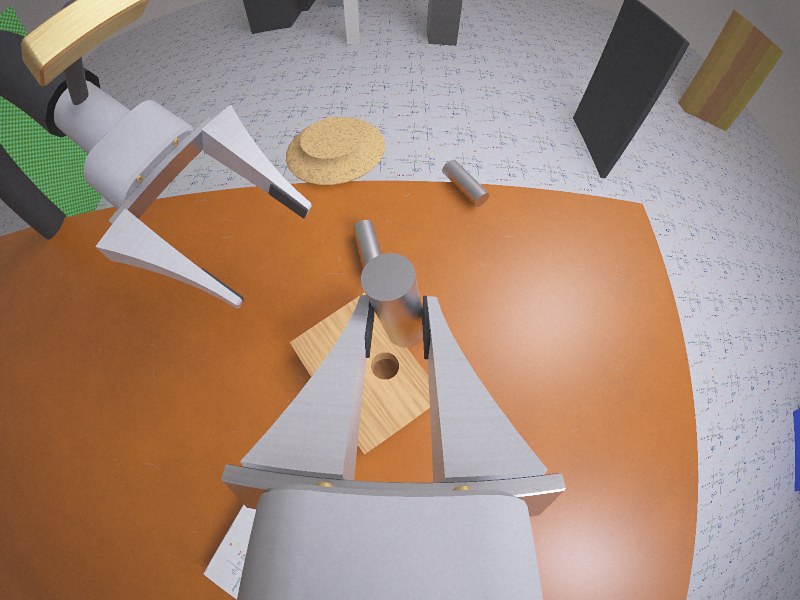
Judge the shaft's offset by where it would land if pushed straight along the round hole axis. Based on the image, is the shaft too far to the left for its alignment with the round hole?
No
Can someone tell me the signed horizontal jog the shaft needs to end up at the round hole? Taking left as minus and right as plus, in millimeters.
-14 mm
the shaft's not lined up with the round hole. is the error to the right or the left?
to the right
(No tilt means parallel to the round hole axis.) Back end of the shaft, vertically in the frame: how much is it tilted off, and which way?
3.5°, up
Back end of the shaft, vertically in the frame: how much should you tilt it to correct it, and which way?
3.5°, down
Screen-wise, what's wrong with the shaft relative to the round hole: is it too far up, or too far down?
It's too far up on the screen.
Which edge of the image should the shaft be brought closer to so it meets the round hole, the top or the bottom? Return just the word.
bottom
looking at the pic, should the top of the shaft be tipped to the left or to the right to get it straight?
right
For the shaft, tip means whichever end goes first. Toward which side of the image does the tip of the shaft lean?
Right
